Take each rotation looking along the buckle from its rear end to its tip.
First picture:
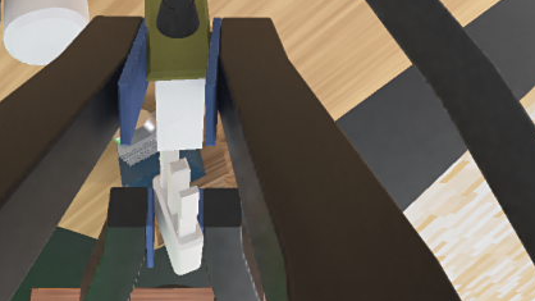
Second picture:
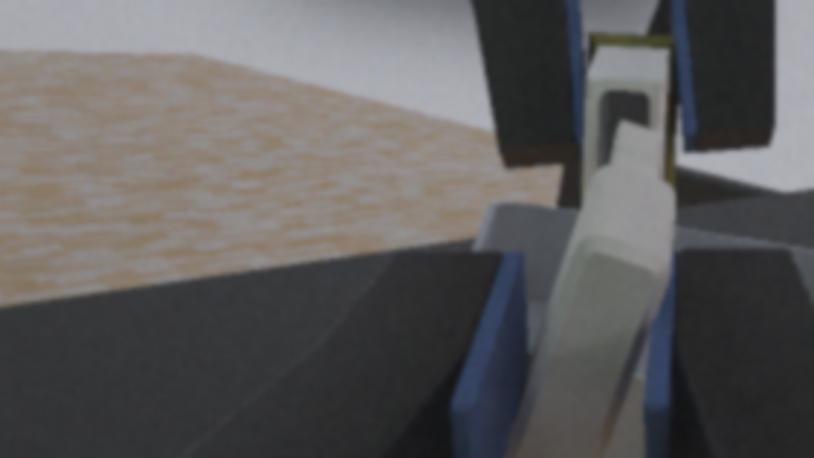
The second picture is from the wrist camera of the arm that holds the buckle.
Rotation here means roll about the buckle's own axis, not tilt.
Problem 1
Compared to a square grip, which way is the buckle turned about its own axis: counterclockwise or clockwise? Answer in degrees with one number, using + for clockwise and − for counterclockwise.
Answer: 21

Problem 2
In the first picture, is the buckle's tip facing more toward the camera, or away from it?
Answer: Toward

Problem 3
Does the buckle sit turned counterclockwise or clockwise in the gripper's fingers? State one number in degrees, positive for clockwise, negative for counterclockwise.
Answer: 21
